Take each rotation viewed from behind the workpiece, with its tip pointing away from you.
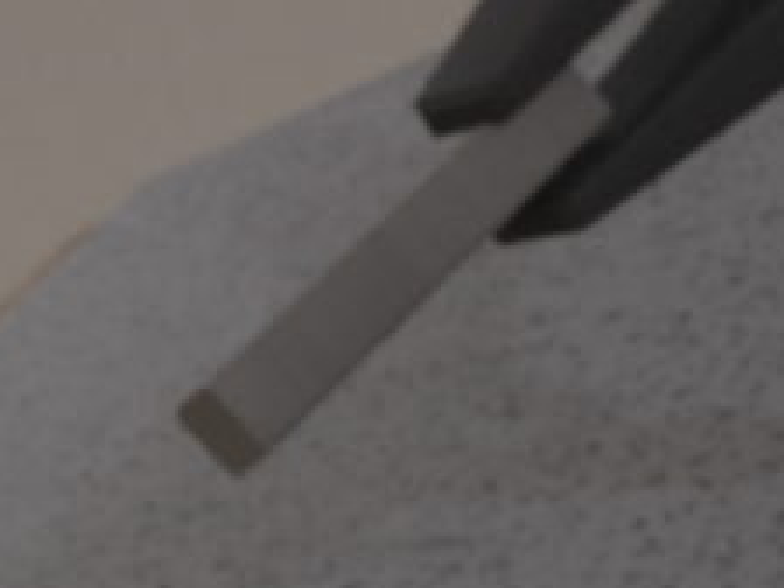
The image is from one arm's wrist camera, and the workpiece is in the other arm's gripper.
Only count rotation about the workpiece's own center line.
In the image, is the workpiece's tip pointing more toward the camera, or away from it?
Toward
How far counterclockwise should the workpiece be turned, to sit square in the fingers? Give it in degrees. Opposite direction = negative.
+20
